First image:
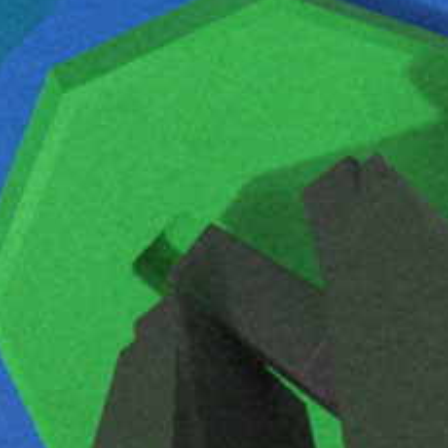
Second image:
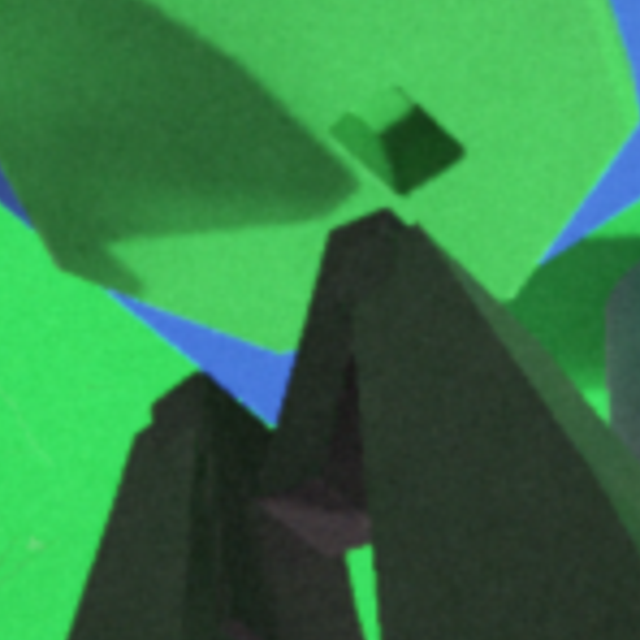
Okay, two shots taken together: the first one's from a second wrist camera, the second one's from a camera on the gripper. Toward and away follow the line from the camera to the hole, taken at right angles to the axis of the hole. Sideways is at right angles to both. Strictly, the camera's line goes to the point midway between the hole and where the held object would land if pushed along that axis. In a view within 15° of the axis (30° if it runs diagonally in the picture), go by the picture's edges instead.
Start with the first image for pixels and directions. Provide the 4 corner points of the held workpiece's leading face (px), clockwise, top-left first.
(209, 220), (273, 281), (228, 337), (163, 276)
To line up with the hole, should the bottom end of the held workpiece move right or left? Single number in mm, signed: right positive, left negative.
-2.0
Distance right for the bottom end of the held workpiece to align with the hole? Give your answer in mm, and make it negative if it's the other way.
-2.0
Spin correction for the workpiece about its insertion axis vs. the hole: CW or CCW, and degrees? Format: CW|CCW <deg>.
CCW 2
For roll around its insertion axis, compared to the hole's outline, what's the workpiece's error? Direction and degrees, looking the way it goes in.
Clockwise 2°
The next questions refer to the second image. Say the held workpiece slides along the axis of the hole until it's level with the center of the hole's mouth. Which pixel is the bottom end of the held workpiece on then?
(390, 176)
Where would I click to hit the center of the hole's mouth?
(396, 143)
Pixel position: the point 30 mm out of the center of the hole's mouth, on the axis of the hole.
(395, 364)
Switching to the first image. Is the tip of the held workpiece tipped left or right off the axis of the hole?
left
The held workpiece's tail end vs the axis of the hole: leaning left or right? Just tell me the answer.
right
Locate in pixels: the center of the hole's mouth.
(193, 270)
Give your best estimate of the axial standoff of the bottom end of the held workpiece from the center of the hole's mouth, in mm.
10.4 mm
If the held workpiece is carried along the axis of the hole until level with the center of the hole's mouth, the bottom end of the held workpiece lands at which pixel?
(194, 234)
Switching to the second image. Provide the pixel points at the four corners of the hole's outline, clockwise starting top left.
(323, 131), (393, 82), (469, 154), (399, 200)
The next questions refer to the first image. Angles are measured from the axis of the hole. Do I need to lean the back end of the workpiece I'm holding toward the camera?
No.
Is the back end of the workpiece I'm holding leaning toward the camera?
Yes.
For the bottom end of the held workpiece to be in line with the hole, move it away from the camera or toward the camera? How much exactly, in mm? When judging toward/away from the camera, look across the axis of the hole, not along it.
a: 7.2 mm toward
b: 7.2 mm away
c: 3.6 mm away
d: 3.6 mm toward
c
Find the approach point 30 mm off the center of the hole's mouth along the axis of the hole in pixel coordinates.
(271, 420)
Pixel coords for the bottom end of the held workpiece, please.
(219, 278)
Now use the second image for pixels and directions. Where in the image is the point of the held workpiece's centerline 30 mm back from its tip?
(322, 519)
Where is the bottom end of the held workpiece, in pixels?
(390, 247)
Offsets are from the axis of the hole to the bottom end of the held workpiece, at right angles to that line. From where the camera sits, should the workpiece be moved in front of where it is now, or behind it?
in front
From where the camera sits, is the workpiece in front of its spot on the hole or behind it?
behind
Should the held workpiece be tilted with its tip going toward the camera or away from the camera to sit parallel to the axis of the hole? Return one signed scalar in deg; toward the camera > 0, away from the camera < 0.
-9
